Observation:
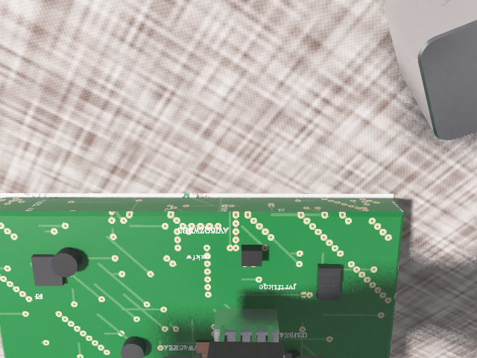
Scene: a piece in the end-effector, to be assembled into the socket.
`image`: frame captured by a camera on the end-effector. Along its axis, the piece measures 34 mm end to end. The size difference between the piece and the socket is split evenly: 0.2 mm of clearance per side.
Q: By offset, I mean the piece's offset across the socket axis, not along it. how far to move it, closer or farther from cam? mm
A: farther, 3.2 mm

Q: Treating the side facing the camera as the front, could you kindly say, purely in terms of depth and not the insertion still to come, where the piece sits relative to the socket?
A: In front of it

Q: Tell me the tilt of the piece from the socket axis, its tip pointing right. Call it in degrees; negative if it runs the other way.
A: 1

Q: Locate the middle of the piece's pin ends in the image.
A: x=246, y=327

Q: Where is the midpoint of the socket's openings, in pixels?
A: x=246, y=338

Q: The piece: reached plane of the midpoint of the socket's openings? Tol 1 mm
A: Yes

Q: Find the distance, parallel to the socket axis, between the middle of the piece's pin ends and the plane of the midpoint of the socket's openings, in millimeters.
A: 0.2 mm

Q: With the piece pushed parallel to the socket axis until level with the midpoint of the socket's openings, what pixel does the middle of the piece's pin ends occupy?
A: x=246, y=326

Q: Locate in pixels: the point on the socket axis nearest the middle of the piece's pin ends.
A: x=246, y=339

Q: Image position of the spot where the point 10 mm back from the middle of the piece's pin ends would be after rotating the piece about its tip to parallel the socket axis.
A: x=246, y=356
